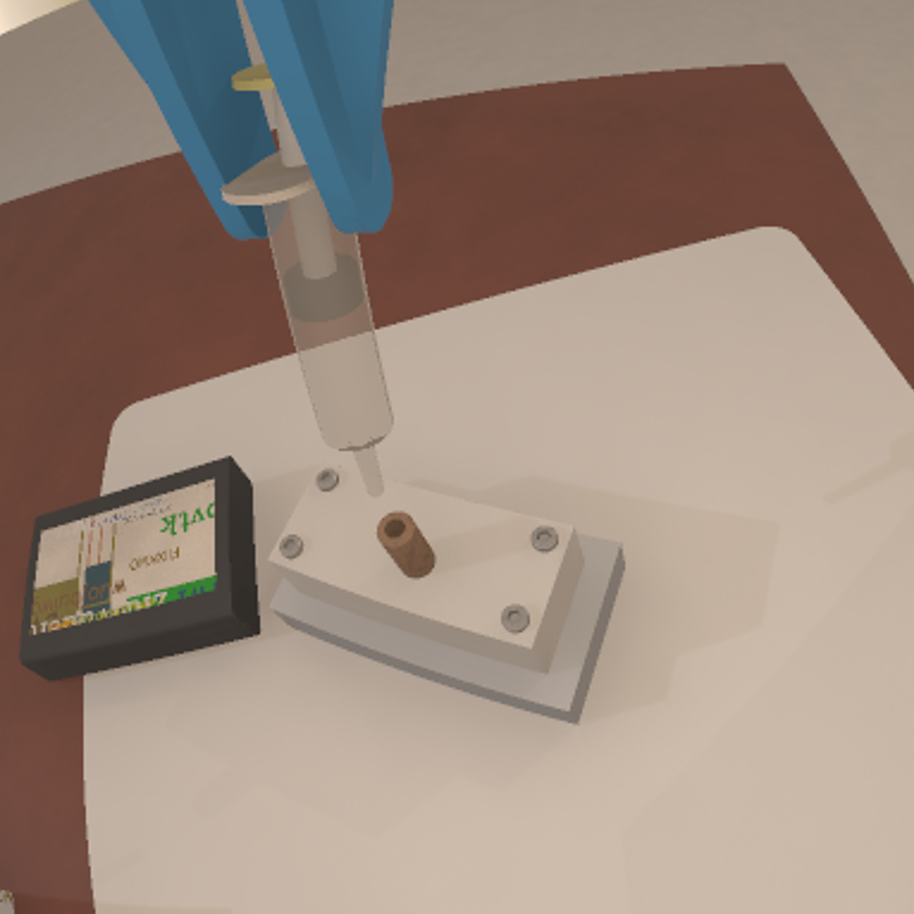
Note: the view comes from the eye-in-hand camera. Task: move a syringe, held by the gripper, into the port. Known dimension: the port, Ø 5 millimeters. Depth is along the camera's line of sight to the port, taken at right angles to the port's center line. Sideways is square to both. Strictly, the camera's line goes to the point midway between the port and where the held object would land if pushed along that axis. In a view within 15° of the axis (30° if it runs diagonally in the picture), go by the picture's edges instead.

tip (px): [376, 491]
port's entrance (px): [394, 528]
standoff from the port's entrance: 15.7 mm
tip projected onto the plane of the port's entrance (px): [400, 528]
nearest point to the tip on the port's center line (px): [369, 490]

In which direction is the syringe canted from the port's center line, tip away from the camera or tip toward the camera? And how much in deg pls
toward, 8 deg

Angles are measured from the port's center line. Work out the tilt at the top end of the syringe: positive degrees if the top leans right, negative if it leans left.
+12°

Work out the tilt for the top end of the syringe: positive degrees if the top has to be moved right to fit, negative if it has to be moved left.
-12°
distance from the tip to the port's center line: 1.5 mm
